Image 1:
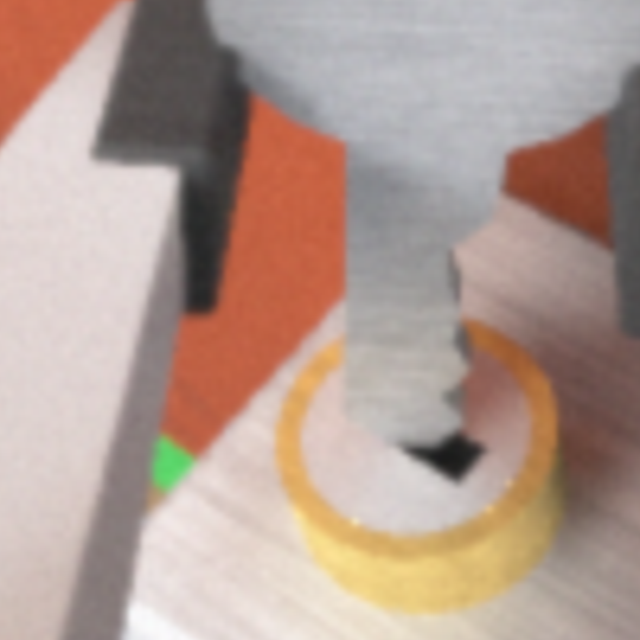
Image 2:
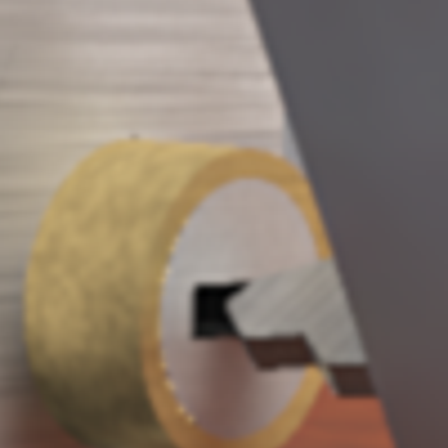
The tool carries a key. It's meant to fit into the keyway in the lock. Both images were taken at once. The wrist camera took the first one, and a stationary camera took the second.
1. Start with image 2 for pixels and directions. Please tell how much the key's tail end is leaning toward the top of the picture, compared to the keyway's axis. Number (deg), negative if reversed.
-7
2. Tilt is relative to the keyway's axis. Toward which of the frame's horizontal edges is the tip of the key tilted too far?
Toward the top edge
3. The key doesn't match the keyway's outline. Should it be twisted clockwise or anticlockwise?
clockwise
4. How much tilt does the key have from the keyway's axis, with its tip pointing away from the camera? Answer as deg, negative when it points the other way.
5
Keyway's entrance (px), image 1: x=415, y=432
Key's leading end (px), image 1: x=413, y=428
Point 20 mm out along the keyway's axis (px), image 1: x=369, y=260
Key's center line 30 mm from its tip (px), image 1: x=427, y=134
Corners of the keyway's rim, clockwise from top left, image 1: x=373, y=379, x=489, y=449, x=458, y=486, x=342, y=415
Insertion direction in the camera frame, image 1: [0.12, 0.70, 0.70]
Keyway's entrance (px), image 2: x=241, y=308
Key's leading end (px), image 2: x=248, y=309
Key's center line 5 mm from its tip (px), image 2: x=313, y=328
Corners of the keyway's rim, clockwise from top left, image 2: x=191, y=283, x=293, y=276, x=290, y=333, x=188, y=341
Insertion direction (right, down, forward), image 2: [-0.71, -0.07, 0.70]
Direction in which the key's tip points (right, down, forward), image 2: [-0.63, -0.19, 0.76]
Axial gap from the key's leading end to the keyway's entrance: 0 mm
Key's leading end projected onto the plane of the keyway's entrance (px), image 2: x=242, y=308
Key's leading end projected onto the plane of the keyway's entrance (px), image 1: x=413, y=431
